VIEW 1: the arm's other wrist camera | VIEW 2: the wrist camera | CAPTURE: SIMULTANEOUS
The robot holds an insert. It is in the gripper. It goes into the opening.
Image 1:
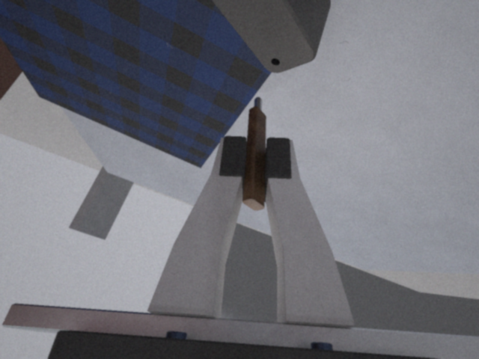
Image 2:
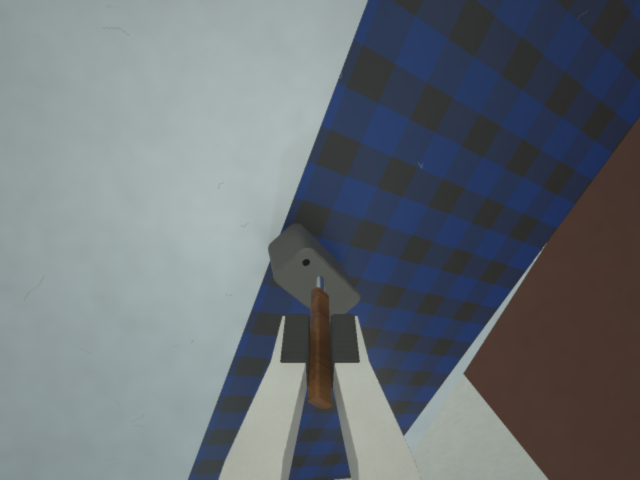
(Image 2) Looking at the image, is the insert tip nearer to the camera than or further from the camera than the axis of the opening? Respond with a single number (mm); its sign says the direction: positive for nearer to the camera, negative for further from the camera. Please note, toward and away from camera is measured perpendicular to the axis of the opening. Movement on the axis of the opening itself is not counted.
+2.5

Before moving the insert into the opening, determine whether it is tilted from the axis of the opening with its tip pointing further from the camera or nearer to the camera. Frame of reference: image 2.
nearer

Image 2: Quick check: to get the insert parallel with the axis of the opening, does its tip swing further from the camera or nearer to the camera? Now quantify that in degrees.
further, 6°

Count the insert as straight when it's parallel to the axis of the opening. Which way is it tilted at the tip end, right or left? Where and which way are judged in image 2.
right

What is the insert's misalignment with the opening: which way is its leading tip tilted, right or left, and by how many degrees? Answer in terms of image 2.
Right, 17 degrees

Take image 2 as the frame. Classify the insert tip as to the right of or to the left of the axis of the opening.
right

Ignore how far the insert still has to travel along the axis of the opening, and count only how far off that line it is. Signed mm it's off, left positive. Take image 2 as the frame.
-3.4 mm

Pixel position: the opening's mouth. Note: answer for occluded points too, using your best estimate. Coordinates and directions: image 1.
(275, 61)

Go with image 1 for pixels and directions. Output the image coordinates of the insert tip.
(258, 98)

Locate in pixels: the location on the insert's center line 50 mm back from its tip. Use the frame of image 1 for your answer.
(254, 189)

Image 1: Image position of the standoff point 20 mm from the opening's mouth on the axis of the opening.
(264, 94)

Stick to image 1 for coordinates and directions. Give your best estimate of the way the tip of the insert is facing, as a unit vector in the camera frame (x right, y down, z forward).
[0.07, -0.83, 0.55]

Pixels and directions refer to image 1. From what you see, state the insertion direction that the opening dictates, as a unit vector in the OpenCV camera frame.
[0.31, -0.89, 0.34]

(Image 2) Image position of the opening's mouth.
(306, 262)

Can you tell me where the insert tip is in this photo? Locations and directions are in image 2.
(320, 277)

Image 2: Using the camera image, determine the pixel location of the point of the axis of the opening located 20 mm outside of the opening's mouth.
(314, 283)

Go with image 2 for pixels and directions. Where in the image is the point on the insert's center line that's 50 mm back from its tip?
(320, 382)

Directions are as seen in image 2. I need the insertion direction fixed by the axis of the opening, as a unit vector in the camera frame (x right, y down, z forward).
[-0.25, -0.44, 0.86]

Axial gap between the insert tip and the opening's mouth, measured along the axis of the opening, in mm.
20.7 mm

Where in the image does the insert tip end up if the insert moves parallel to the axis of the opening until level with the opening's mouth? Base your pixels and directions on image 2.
(310, 256)

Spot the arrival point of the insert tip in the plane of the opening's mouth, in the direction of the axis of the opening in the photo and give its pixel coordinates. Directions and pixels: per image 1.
(270, 66)
